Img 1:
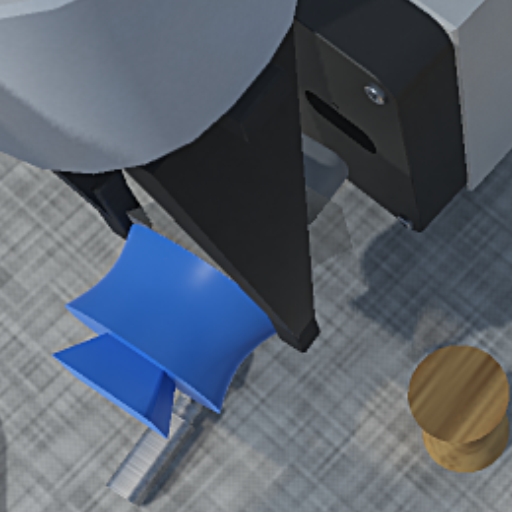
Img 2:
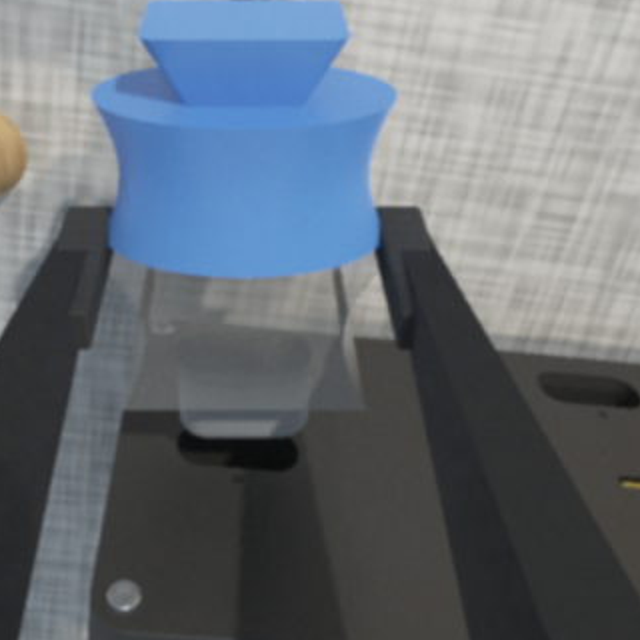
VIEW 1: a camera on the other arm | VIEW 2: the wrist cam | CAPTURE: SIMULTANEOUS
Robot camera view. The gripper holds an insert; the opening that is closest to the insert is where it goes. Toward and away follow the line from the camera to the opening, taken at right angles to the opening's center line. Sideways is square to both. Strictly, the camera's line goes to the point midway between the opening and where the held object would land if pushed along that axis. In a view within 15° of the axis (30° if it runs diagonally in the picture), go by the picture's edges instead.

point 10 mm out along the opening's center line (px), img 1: (313, 150)
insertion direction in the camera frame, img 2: [-0.12, 0.87, 0.47]
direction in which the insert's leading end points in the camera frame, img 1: [0.55, -0.79, 0.28]
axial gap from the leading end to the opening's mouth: 10.4 mm
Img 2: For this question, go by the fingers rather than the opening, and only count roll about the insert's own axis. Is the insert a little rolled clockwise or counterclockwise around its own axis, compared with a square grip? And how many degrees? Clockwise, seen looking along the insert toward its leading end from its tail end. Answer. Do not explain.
0°
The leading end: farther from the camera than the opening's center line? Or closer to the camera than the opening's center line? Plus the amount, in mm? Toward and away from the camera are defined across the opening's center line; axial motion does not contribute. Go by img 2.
2.4 mm closer
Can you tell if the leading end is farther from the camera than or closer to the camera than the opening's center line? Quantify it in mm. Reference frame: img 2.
2.4 mm closer
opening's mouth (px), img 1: (340, 122)
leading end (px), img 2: (244, 416)
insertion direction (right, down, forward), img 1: [0.65, -0.73, 0.22]
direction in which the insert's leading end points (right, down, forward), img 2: [0.00, 0.86, 0.51]
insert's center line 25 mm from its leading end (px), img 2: (244, 311)
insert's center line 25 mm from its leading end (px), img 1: (249, 223)
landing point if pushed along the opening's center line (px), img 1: (339, 117)
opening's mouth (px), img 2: (238, 447)
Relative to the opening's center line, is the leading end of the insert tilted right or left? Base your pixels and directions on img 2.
right
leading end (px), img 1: (311, 146)
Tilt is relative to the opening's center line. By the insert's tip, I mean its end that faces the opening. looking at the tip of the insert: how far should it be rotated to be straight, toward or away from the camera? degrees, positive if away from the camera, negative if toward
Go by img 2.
-3°
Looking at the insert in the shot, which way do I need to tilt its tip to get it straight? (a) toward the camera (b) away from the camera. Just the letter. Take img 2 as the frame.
a
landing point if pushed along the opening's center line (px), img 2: (237, 456)
